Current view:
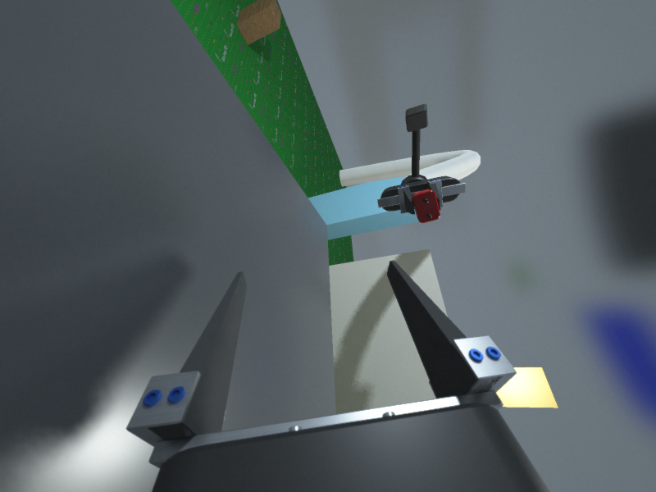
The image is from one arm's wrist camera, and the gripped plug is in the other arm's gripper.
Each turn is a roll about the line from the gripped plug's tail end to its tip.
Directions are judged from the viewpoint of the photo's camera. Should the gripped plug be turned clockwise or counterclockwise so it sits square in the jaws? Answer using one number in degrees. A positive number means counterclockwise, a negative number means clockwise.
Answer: -7
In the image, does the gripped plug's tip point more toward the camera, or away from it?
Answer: toward
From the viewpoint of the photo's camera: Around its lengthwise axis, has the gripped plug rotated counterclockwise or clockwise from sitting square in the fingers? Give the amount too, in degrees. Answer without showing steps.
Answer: counterclockwise, 7 degrees
